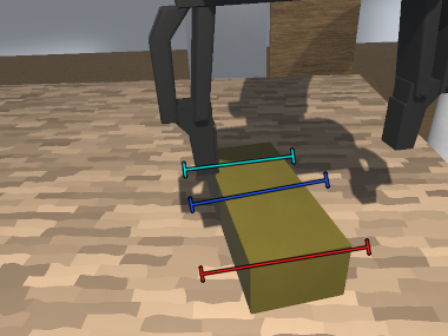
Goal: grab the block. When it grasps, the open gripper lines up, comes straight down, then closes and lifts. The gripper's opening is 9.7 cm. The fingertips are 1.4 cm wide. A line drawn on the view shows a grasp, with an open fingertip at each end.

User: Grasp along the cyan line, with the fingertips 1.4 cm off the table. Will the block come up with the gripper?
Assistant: No.
